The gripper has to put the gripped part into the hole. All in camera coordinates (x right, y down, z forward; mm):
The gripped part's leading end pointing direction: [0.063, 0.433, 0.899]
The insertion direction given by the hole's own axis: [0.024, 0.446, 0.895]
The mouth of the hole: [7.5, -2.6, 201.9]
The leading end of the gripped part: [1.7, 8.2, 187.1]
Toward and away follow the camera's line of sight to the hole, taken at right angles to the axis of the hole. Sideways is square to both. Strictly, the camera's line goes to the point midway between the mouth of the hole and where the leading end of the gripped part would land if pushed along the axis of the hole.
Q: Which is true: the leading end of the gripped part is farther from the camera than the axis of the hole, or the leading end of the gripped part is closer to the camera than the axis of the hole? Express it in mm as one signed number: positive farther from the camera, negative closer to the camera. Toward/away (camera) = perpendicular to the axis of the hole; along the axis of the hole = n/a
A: -16
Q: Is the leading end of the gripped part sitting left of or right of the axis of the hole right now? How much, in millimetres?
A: left, 6 mm
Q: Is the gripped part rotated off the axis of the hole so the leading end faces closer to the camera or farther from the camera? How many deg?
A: farther, 1°
